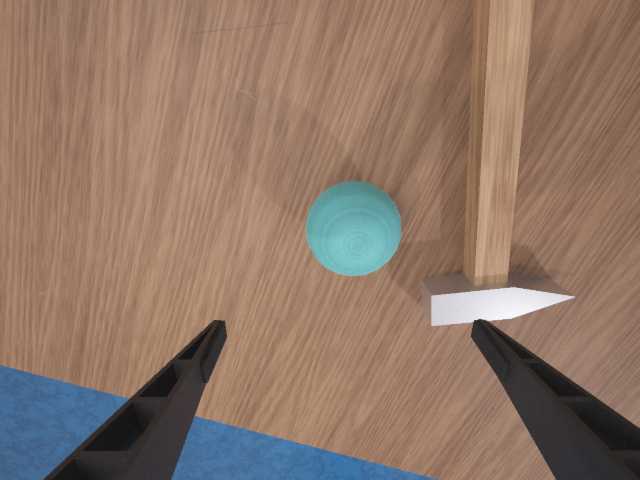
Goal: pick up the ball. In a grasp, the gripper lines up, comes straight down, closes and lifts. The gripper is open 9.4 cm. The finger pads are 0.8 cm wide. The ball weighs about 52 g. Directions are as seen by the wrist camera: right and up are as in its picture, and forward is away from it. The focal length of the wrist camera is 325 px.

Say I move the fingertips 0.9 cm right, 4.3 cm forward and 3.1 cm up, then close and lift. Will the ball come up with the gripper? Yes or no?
No
